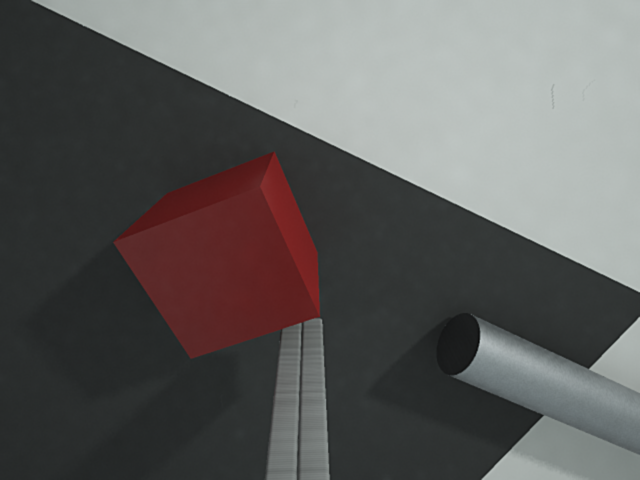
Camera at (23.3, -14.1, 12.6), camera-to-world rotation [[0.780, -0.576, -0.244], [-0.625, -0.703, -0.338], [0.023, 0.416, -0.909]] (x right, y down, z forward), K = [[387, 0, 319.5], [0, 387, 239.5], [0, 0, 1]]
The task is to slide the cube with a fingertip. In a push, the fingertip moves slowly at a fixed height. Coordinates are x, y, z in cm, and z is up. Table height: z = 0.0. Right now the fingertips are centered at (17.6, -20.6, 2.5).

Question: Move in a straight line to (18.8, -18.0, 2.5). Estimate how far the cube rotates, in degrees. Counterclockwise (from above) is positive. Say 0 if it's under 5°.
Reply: 25

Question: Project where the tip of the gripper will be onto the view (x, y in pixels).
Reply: (278, 276)

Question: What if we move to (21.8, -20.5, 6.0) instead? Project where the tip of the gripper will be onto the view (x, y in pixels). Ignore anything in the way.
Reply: (443, 360)

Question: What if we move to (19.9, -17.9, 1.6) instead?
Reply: (304, 242)

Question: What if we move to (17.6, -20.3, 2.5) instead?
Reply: (297, 343)

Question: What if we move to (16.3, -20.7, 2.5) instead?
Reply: (276, 371)
